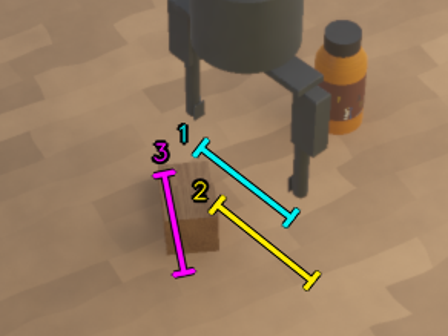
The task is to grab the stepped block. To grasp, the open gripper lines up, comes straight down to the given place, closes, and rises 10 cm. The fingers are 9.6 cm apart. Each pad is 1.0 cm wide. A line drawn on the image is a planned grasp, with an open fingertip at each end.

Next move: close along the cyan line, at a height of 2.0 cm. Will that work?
No
